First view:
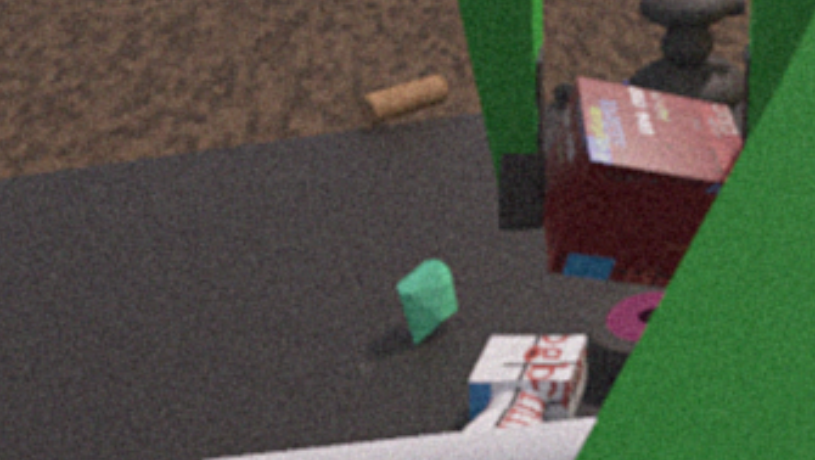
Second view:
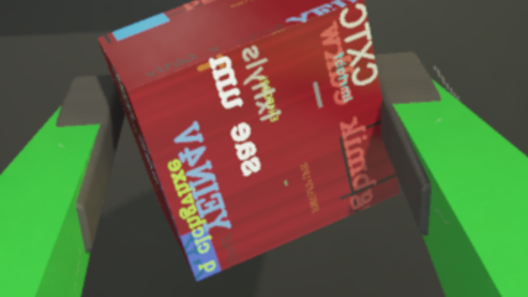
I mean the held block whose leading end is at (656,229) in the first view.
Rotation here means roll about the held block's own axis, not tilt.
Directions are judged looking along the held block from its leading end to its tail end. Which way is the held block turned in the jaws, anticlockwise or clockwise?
clockwise
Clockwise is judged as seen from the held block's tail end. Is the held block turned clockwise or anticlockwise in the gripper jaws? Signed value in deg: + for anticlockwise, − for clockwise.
19
